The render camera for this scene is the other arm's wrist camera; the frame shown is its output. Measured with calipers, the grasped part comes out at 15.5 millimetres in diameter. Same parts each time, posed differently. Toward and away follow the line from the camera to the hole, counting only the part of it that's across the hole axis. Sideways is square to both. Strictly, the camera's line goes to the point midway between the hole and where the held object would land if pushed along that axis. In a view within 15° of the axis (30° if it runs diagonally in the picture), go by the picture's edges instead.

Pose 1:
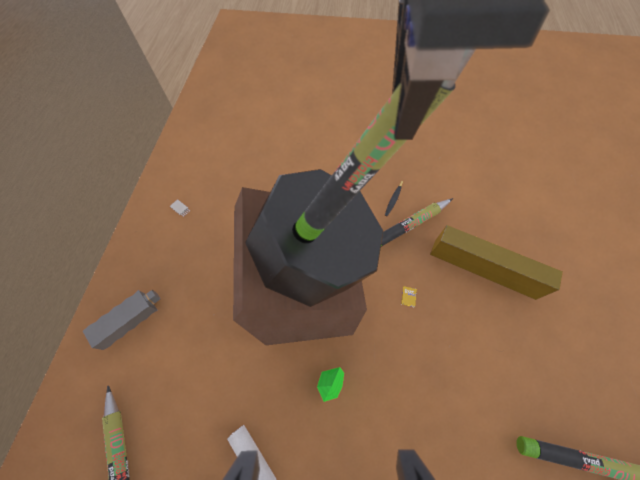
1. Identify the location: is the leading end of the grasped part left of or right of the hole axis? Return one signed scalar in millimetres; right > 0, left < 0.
0
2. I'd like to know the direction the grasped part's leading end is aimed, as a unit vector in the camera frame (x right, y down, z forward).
[-0.43, 0.45, 0.79]

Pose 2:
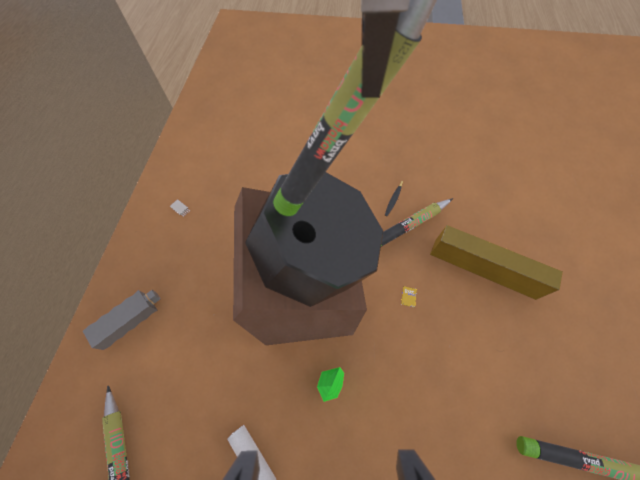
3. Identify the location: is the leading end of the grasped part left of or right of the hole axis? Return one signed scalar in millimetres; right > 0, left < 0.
-19
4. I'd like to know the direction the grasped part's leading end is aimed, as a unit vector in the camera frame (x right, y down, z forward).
[-0.43, 0.44, 0.79]

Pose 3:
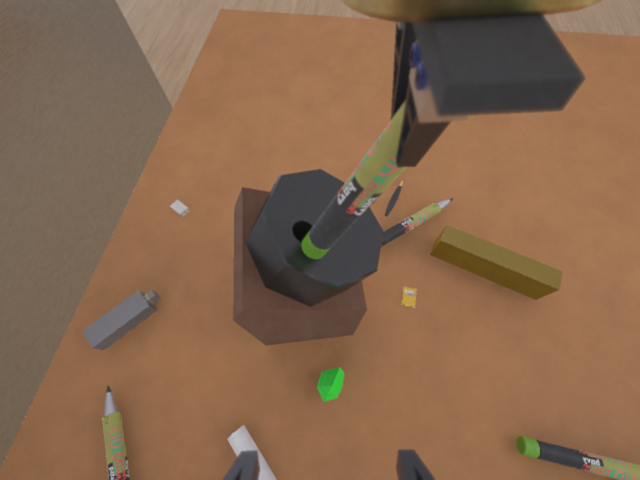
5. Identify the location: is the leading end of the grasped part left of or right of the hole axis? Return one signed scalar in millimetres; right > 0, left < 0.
11
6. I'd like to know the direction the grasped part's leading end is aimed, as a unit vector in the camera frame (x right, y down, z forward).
[-0.38, 0.45, 0.81]

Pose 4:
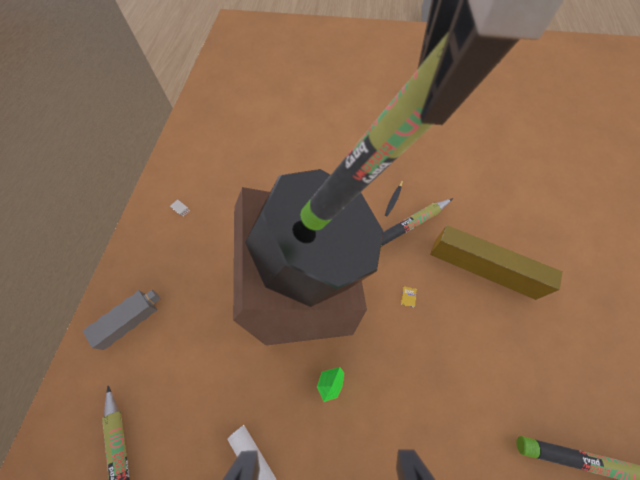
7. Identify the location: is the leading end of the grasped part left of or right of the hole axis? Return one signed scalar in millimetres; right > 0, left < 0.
-1
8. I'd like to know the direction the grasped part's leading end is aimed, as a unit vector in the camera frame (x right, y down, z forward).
[-0.42, 0.37, 0.83]

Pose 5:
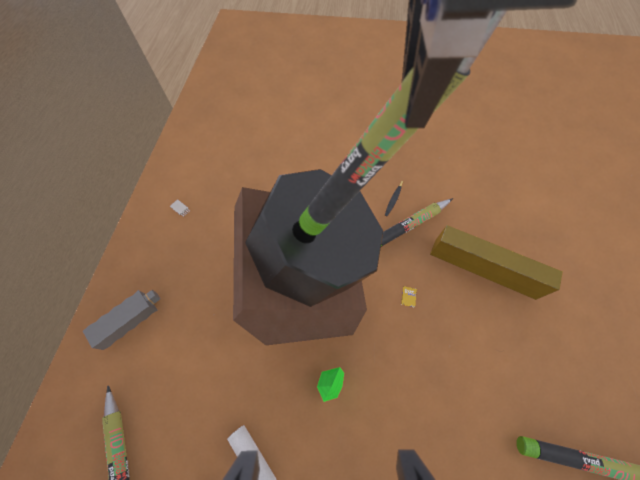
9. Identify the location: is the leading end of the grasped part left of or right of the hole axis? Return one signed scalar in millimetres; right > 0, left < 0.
0
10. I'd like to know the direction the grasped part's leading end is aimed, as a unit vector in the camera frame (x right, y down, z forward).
[-0.43, 0.44, 0.79]

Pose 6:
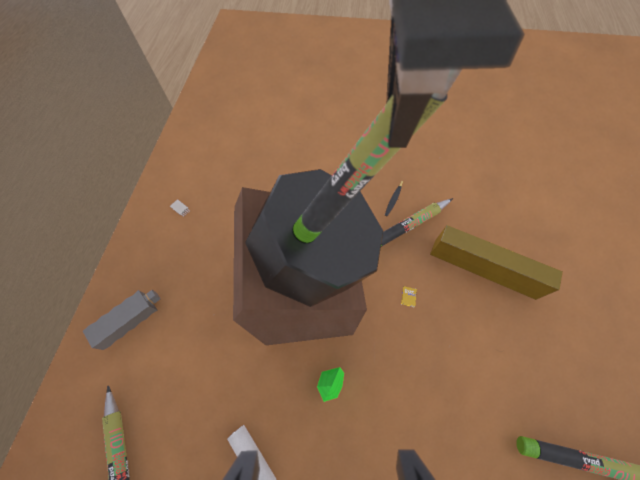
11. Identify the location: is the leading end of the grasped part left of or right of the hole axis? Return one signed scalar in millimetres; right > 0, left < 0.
0
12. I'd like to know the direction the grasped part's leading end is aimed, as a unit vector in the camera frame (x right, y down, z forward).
[-0.43, 0.44, 0.79]

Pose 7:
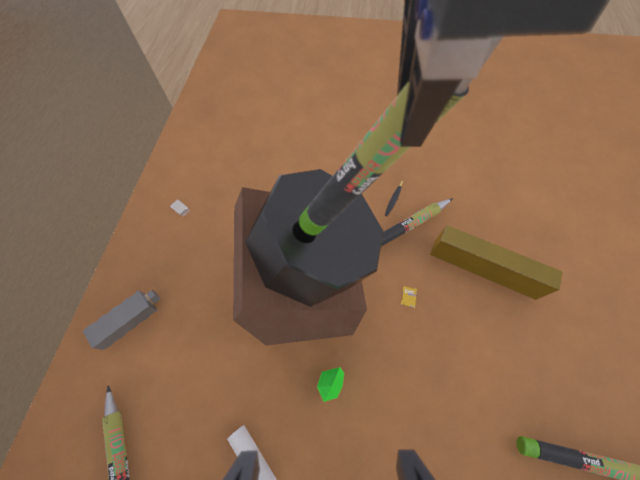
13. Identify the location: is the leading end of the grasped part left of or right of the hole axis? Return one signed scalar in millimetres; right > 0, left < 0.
0
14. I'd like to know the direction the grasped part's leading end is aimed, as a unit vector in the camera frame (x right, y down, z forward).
[-0.39, 0.35, 0.85]

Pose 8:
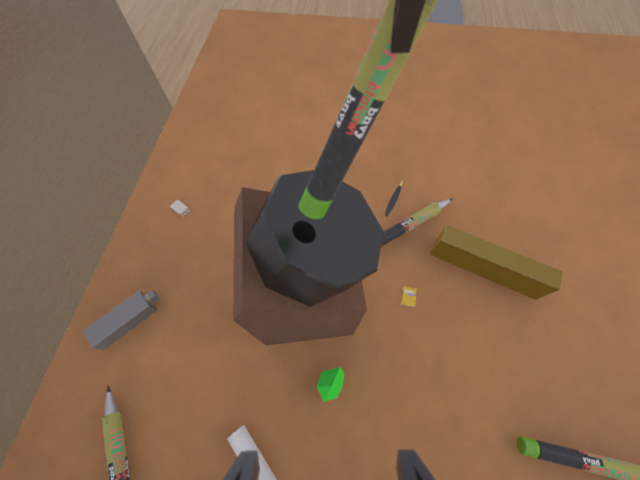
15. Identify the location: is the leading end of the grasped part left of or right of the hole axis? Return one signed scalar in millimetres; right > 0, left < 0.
-5
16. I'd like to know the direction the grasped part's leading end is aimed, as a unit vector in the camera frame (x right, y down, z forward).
[-0.37, 0.67, 0.64]
